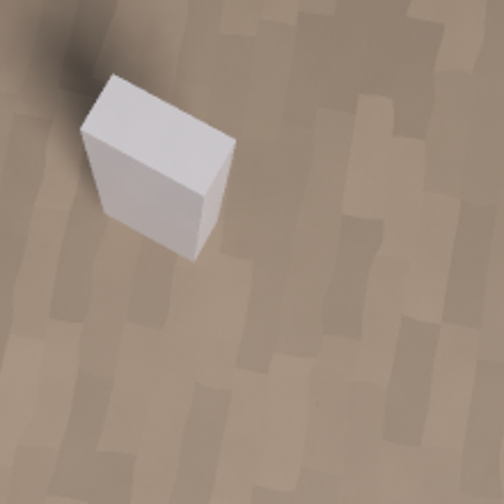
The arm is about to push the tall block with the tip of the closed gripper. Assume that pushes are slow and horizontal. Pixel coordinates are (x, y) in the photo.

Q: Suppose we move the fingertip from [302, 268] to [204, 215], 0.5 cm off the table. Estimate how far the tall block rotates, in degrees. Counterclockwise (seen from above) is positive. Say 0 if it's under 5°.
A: 11
